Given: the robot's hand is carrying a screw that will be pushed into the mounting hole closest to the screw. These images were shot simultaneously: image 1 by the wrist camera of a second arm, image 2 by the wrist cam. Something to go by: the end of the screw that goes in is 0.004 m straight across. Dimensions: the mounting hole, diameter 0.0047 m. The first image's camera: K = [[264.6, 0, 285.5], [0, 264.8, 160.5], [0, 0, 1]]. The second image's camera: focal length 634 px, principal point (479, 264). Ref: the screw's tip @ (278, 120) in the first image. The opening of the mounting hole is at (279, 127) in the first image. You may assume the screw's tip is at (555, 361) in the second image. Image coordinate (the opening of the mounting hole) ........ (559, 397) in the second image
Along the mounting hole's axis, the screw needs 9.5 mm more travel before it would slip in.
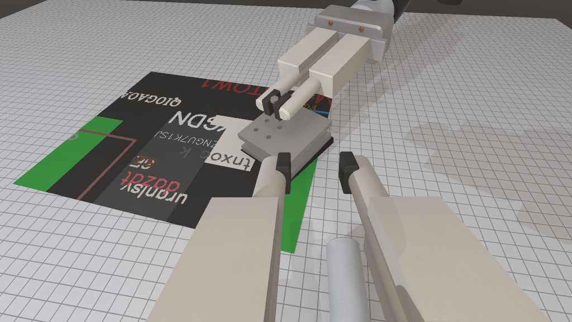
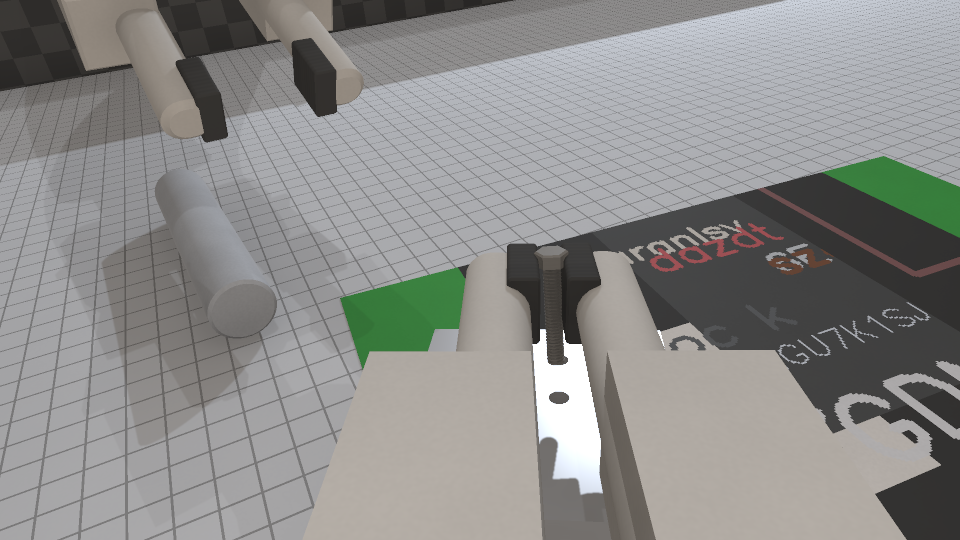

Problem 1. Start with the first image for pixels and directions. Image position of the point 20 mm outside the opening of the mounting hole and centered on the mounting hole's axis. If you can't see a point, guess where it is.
(277, 110)

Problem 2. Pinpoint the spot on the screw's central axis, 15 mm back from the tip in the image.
(276, 108)

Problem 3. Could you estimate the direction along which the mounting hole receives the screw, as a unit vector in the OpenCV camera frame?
[0.08, 0.62, 0.78]

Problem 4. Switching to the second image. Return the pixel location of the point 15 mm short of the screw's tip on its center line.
(553, 301)

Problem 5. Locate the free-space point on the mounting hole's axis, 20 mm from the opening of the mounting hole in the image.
(558, 323)

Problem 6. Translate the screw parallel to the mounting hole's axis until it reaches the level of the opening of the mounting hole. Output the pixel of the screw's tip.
(556, 395)

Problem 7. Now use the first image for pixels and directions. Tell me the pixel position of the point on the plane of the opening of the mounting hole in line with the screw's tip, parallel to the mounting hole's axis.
(279, 128)

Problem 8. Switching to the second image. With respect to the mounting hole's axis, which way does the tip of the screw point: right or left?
Right

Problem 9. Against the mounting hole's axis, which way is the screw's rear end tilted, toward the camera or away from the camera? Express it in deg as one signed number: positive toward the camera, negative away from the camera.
-4

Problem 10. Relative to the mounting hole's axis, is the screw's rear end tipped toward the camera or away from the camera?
Away

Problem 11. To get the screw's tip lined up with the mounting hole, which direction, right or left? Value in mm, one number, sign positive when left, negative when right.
-1

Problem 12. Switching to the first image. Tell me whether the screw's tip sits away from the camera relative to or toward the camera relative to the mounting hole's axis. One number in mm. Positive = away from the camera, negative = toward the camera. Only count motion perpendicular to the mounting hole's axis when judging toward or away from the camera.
-1

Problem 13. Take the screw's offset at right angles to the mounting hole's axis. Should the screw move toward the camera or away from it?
away
